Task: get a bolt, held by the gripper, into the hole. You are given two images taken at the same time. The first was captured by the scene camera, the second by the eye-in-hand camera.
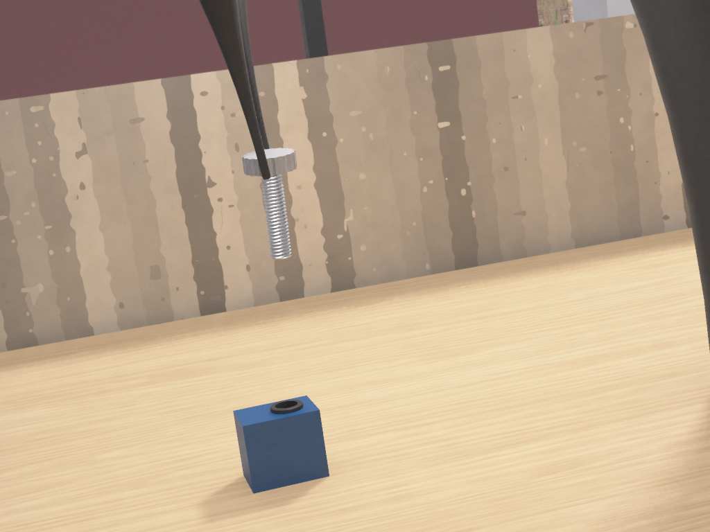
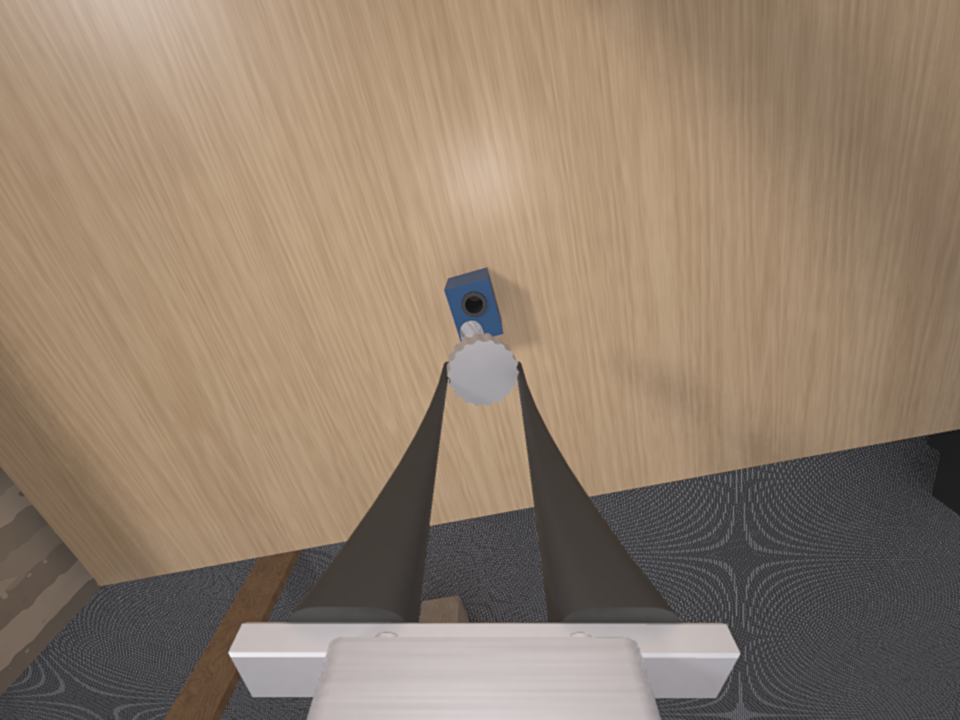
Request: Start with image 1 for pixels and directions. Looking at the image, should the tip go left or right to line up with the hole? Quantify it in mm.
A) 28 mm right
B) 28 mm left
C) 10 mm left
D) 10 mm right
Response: C

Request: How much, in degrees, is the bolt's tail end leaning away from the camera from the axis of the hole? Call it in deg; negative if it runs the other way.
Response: -7

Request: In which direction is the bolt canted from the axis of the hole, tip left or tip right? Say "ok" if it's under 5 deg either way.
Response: ok
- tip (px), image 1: x=281, y=256
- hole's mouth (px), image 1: x=286, y=404
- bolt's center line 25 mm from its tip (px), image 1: x=275, y=213
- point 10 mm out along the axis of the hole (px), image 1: x=283, y=387
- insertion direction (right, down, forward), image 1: [0.14, 0.97, 0.18]
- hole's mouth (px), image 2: x=474, y=304
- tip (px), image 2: x=471, y=331
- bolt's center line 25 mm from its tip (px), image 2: x=475, y=346
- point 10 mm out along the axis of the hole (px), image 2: x=473, y=308
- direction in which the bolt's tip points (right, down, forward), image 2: [-0.11, -0.36, 0.93]
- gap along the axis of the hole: 84 mm
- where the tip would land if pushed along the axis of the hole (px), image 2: x=473, y=291
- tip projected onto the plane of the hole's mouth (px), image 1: x=303, y=402

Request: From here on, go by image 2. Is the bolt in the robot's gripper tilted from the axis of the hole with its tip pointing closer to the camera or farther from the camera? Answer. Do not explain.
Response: farther

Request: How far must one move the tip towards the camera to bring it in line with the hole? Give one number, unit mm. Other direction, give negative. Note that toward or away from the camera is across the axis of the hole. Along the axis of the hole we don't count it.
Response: -10

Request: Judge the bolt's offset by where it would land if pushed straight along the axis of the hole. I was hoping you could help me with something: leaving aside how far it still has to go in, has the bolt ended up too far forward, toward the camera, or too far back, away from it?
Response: forward
